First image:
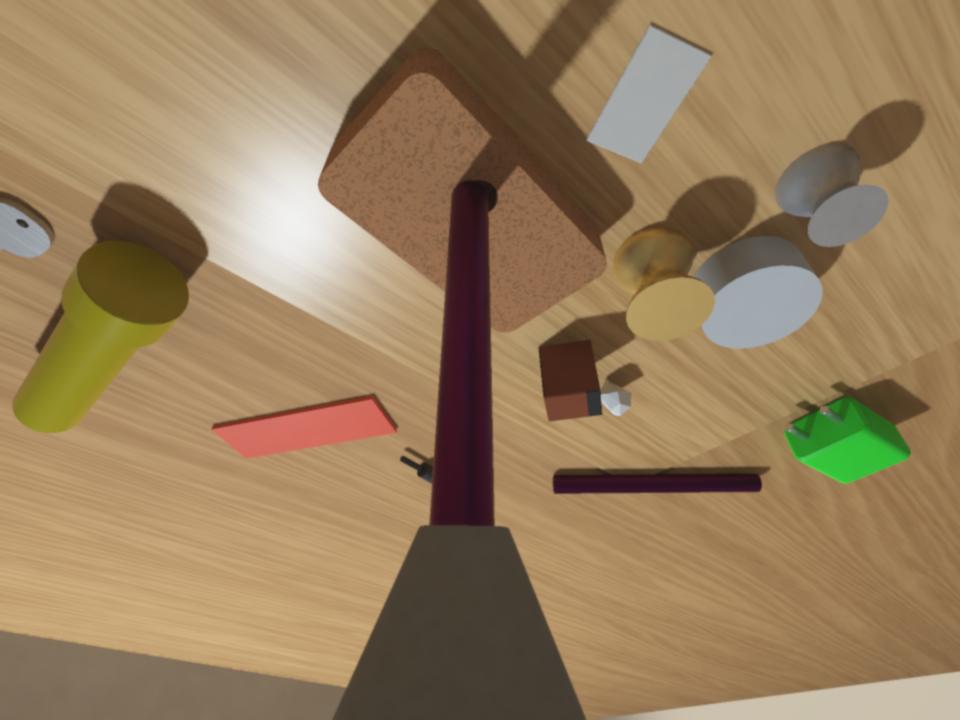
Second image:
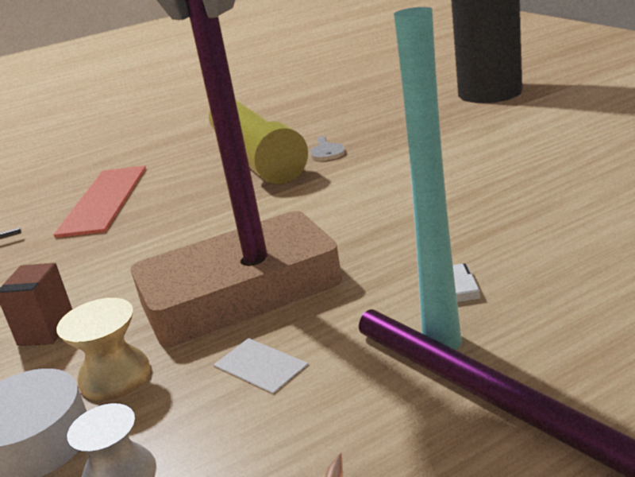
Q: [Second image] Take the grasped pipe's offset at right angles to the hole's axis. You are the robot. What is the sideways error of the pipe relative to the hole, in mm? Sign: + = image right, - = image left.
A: +2 mm
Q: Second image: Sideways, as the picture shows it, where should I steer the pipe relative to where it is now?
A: Further left
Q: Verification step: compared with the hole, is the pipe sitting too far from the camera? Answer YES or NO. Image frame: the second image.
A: YES
